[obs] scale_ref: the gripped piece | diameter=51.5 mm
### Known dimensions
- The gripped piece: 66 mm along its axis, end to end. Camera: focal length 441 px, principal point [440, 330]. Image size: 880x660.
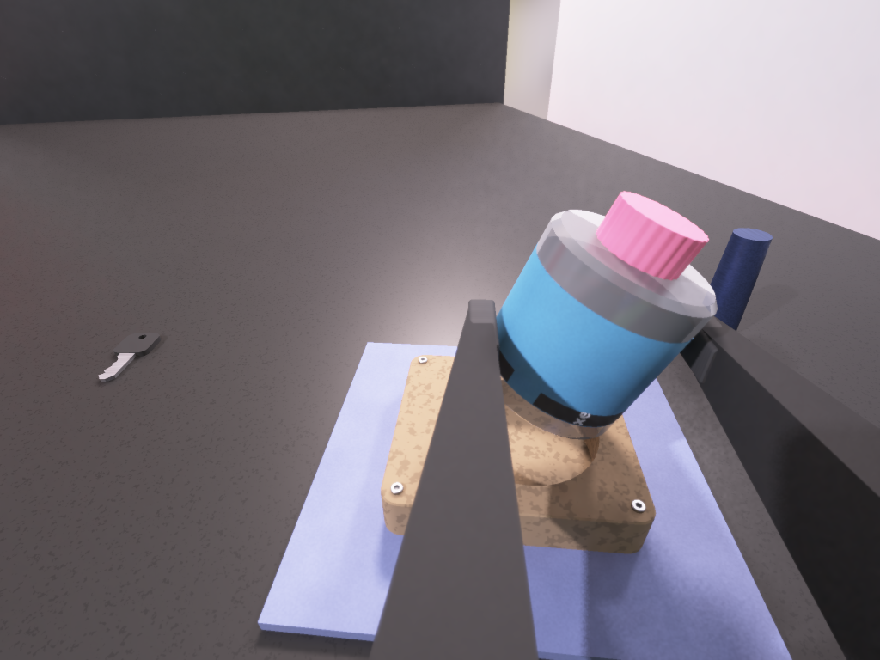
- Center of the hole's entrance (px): [524, 425]
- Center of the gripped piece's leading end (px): [543, 381]
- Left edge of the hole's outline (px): [455, 411]
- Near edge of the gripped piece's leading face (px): [539, 428]
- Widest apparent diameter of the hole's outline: 148 px
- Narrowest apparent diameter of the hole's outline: 104 px
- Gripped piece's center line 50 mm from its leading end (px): [628, 265]
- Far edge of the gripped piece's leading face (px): [547, 345]
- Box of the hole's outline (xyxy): [453, 378, 599, 485]
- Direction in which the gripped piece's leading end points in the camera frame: [-0.35, 0.74, 0.57]
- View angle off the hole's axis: 45°
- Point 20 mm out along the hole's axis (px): [530, 384]
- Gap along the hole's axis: 19.1 mm
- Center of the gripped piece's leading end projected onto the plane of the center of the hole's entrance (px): [537, 420]
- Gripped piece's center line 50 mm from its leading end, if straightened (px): [564, 250]

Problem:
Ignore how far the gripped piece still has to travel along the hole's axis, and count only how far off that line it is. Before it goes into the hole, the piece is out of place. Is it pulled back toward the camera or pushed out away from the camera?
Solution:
Pushed out

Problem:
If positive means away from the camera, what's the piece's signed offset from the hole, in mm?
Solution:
+3.6 mm

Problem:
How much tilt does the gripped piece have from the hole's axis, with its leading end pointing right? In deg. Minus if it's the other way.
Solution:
-21

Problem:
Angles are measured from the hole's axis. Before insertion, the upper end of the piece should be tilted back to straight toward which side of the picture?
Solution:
Left
